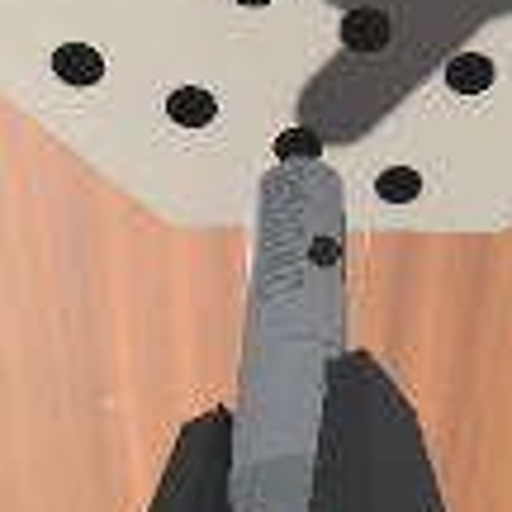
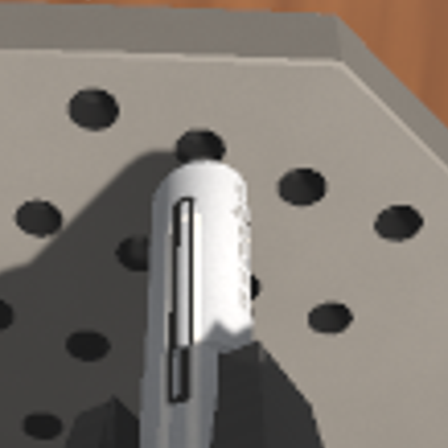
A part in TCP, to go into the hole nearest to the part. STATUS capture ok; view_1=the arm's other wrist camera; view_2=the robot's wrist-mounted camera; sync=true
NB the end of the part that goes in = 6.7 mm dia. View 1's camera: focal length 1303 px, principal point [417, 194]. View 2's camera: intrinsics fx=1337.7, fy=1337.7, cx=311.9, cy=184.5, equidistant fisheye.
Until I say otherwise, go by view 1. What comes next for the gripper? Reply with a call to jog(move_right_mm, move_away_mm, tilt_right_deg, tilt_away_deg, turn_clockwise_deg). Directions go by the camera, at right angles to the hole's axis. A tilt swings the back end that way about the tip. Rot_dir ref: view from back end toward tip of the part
jog(0.0, 0.0, 0, 0, 0)
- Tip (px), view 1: [297, 170]
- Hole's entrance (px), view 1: [298, 147]
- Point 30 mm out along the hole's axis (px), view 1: [296, 276]
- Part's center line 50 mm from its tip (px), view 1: [294, 419]
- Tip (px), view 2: [199, 173]
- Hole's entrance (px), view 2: [199, 149]
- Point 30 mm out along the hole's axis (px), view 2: [199, 282]
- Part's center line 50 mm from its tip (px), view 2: [199, 425]
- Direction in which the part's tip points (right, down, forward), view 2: [-0.06, -0.62, 0.78]
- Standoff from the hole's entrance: 6 mm
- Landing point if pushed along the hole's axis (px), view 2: [199, 149]
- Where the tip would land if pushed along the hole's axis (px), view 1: [298, 147]
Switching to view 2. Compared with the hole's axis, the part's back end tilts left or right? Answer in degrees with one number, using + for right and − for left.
0
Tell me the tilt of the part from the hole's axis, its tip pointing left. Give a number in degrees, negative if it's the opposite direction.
0
